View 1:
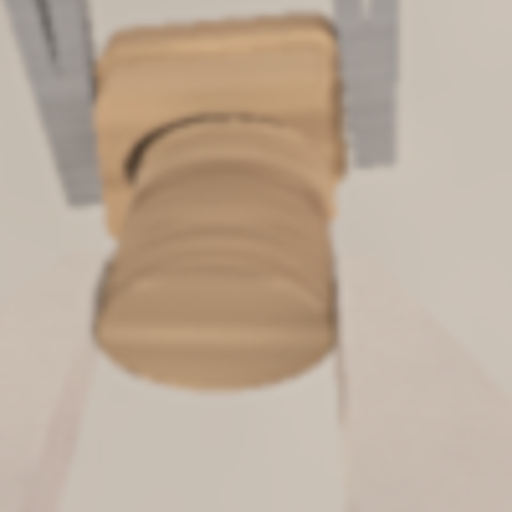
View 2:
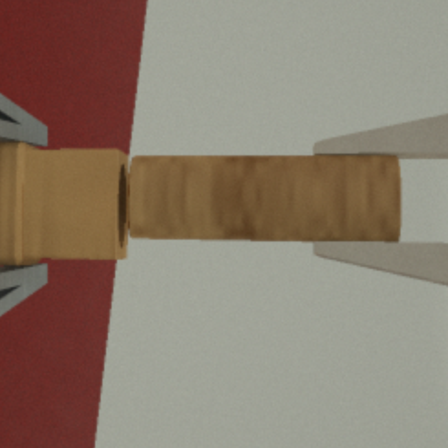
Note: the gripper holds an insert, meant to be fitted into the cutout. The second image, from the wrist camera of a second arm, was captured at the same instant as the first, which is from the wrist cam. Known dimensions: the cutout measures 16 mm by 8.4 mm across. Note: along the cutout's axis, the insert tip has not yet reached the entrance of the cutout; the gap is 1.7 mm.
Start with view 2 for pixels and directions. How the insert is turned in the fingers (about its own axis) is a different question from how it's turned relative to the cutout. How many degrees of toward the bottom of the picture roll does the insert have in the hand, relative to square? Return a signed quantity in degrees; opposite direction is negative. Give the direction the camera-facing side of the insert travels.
0.0

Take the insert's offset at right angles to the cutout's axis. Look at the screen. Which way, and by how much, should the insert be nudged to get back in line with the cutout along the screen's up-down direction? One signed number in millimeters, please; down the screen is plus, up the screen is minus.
+1.7 mm

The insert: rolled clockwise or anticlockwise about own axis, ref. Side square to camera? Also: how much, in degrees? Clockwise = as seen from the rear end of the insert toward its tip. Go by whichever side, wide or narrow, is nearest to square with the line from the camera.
9.2° clockwise
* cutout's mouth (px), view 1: (215, 162)
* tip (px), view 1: (234, 164)
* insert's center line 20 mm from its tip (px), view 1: (227, 223)
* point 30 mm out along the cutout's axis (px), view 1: (201, 255)
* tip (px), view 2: (131, 197)
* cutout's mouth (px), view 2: (122, 205)
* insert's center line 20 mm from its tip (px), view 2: (239, 197)
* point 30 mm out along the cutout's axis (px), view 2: (285, 207)
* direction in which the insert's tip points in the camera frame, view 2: [-0.98, -0.01, 0.20]
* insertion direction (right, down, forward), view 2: [-0.98, -0.01, 0.20]
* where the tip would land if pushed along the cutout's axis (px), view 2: (122, 197)
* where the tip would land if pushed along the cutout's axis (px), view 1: (234, 159)
